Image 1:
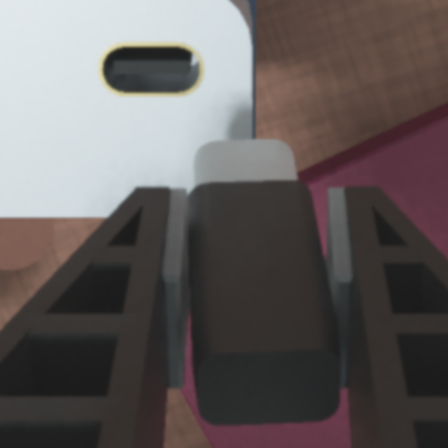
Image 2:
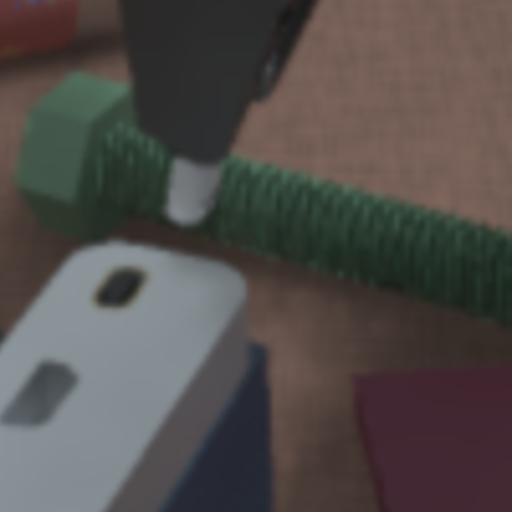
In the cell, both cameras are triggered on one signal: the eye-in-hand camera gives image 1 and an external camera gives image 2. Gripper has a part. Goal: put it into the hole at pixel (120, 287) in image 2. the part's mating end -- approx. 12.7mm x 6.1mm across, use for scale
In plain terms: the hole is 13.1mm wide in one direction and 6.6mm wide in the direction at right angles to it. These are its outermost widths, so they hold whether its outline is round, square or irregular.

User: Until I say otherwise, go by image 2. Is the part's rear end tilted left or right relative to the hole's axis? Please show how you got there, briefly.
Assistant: Leading end at (191, 205)
10 mm back along its center line: (199, 155)
If it were straight, that would be at (188, 154)
The difference has a component of 11.0 px right
At about 5.83 px/mm, that's 11.0 / 5.83 = 1.9 mm
Its rear end leans asin(1.9 / 10) = 11° that way, so its leading end points left
Answer: Right
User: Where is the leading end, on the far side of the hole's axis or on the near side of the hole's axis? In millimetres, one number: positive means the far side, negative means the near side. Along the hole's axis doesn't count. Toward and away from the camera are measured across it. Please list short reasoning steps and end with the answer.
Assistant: Image 2: leading end at (191, 205), hole at (120, 287)
Image 1: leading end at (243, 160), hole at (151, 69)
Let g be the gap along the axis, d the offset away from image 2's camera, and s the offset to the right in image 2
s ≈ 12.8 mm
In image 2 it looks 13.3 mm out along the axis: 0.84 g + 0.54 d - 0.01 s = 13.3
In image 1 it looks 8.0 mm out along the axis: 0.3 g - 0.6 d + 0.74 s = 8.0
Solving: g = 10.9 mm, d = 7.9 mm
Answer: 7.9
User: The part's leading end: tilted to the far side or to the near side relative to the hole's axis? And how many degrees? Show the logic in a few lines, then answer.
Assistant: If it were straight, the part would be seen about 59° from end-on
It's seen about 59° from end-on
Its rear end leans 59 - 59 = 0°
Answer: 0°
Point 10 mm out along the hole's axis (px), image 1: (144, 92)
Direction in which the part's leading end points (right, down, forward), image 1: [-0.07, -0.38, 0.92]
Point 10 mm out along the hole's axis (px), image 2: (117, 236)
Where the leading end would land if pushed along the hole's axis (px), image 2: (193, 260)
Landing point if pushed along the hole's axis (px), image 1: (244, 131)
